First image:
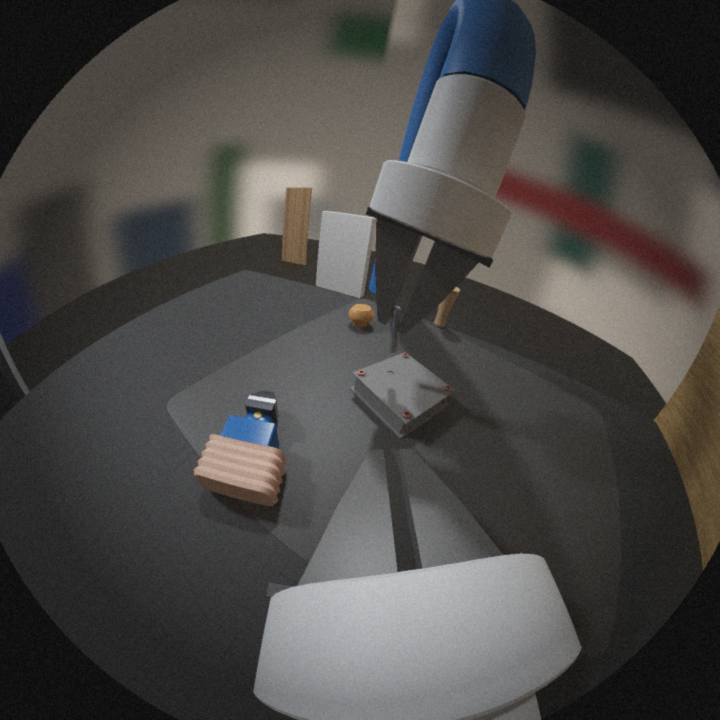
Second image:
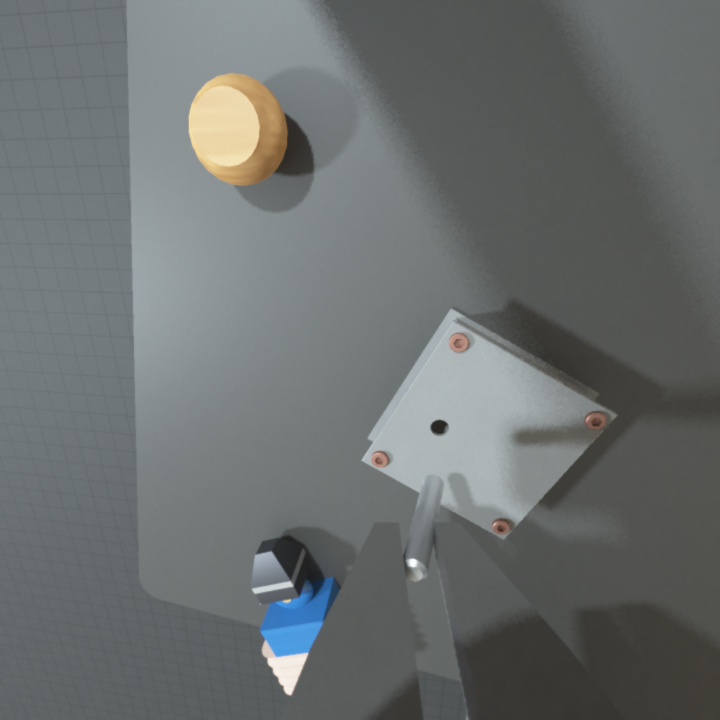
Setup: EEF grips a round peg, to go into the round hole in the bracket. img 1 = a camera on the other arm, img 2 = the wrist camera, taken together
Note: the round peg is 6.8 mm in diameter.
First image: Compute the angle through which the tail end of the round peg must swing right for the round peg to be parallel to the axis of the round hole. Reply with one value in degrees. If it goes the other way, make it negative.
7.8
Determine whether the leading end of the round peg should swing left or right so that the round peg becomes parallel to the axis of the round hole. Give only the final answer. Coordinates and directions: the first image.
left
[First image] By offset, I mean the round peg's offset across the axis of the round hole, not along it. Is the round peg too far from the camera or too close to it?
Too close to the camera, by 5.5 mm.
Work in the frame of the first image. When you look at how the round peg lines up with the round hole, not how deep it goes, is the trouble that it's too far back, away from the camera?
No
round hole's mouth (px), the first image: x=390, y=373
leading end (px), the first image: x=392, y=352
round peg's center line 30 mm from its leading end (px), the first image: x=395, y=318
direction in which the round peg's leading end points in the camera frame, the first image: [-0.01, 0.84, 0.55]
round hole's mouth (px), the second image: x=439, y=427
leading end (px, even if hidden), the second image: x=433, y=481
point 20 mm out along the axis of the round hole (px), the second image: x=440, y=457
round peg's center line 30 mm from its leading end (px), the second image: x=418, y=547
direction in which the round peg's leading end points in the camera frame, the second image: [0.28, -0.33, 0.90]
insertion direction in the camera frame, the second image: [0.15, -0.34, 0.93]
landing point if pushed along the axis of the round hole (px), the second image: x=433, y=441
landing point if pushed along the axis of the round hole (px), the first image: x=386, y=376
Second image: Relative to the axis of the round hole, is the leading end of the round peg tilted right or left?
right
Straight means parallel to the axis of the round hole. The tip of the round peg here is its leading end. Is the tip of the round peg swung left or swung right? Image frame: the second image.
It's swung right.
